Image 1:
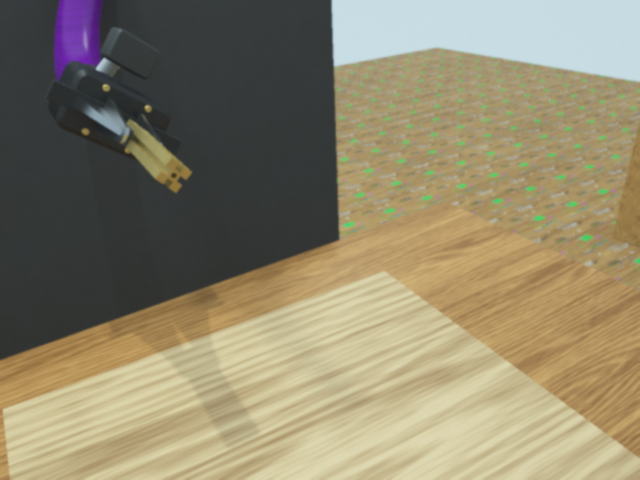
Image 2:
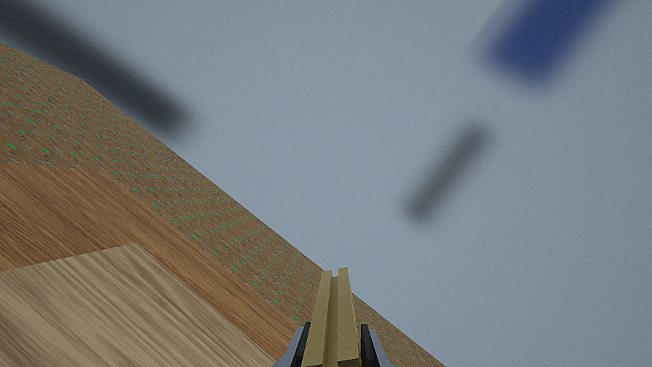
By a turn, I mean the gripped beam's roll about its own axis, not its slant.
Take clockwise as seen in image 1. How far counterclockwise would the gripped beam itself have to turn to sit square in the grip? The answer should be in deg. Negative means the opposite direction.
12
